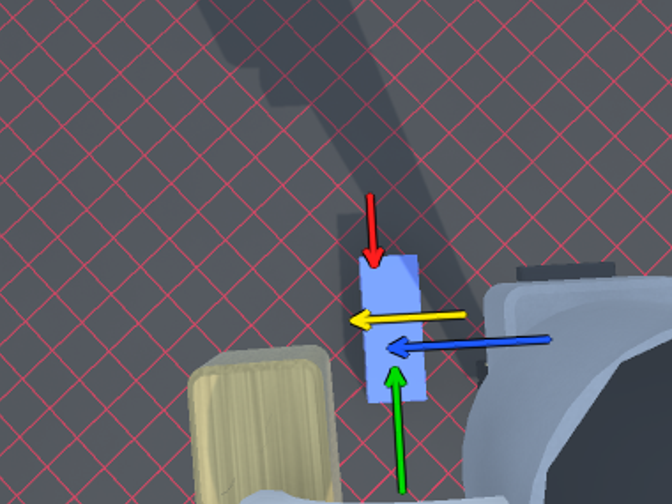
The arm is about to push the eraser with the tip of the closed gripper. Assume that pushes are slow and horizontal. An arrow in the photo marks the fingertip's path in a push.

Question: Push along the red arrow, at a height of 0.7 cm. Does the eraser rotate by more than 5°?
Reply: No
